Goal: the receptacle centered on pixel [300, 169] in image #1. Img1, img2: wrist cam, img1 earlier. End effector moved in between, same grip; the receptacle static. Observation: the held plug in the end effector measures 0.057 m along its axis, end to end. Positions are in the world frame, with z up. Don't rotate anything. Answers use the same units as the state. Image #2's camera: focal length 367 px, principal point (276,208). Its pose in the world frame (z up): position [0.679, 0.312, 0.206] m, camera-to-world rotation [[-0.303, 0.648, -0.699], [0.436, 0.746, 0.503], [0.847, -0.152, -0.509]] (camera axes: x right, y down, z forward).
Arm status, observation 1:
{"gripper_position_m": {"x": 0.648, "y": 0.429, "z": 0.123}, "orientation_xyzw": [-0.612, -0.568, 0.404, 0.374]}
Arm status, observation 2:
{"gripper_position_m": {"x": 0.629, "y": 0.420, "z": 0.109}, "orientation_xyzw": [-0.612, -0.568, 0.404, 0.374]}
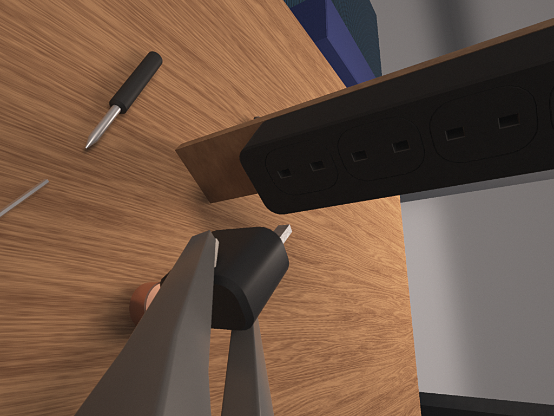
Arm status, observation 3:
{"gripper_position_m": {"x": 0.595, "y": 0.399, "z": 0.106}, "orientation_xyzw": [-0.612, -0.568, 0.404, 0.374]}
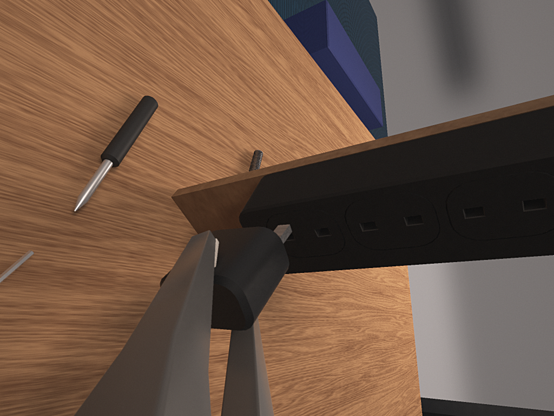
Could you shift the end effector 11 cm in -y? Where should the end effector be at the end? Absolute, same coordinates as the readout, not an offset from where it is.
{"x": 0.595, "y": 0.289, "z": 0.106}
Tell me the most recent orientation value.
[-0.612, -0.568, 0.404, 0.374]
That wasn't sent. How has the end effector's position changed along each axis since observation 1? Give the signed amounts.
{"x": -0.053, "y": -0.030, "z": -0.017}
